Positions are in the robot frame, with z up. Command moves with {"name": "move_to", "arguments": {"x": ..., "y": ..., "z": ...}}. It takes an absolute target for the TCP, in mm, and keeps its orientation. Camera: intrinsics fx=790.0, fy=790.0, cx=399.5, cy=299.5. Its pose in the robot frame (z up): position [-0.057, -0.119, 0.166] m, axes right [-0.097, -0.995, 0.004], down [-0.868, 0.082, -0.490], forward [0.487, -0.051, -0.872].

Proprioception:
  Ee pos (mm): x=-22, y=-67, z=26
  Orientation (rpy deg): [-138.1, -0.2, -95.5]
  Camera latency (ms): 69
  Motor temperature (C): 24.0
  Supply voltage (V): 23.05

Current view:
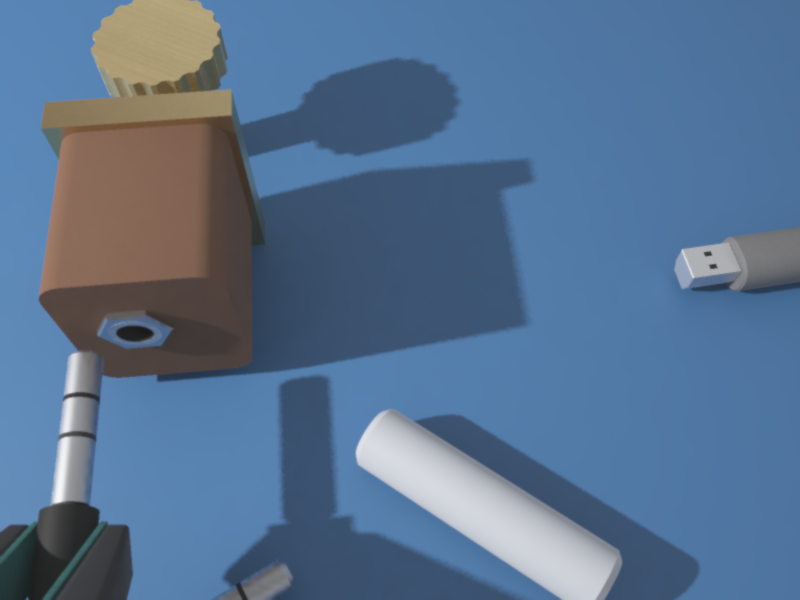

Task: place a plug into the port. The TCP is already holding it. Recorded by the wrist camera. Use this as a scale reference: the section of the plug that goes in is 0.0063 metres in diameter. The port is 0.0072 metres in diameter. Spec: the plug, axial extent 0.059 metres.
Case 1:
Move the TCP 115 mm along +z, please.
{"name": "move_to", "arguments": {"x": -22, "y": -67, "z": 141}}
